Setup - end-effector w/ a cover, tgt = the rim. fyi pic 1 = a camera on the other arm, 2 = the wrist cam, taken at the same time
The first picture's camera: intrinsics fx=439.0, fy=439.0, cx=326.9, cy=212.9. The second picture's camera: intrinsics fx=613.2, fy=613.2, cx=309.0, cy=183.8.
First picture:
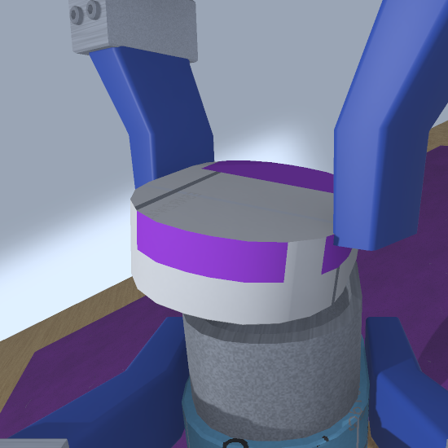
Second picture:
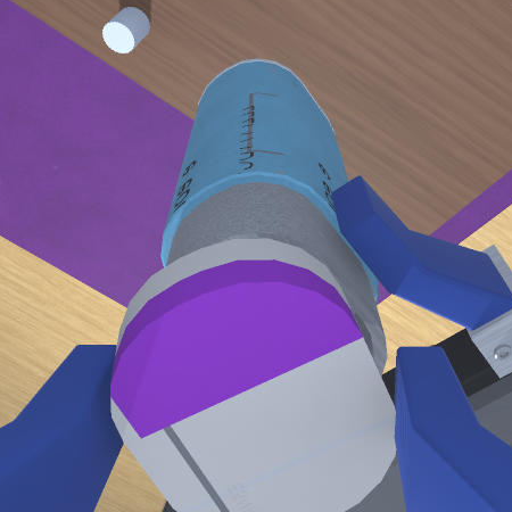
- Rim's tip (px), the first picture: (278, 278)
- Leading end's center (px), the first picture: (257, 254)
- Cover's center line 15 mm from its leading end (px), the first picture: (262, 195)
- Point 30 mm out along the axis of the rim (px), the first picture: (273, 155)
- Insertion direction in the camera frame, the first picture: [0.00, 0.95, 0.31]
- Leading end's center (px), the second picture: (255, 366)
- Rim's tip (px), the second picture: (275, 338)
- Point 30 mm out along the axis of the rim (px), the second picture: (280, 456)
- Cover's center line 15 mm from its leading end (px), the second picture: (263, 419)
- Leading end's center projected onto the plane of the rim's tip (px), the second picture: (255, 347)
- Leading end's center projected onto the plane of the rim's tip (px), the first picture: (258, 277)
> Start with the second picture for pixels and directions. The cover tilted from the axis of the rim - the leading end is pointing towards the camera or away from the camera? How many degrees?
Away, 4°
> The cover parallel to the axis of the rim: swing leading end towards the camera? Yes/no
Yes
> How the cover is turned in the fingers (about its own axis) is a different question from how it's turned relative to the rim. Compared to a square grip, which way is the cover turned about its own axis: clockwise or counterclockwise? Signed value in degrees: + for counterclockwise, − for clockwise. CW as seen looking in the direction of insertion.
22
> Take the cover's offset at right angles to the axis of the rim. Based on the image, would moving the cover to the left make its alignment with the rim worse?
Yes
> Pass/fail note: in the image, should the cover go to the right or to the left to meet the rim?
To the right
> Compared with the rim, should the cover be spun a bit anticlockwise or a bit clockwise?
anticlockwise
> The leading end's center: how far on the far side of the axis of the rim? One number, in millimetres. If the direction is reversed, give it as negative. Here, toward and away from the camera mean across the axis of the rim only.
2.2
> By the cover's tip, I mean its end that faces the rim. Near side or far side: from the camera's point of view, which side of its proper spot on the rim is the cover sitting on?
Far side
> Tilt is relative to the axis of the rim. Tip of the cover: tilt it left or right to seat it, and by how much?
Right by 6°
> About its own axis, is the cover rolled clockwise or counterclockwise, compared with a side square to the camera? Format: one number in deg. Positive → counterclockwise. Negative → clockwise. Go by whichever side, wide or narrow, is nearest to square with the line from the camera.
16
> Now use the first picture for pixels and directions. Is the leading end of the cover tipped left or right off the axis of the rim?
Left
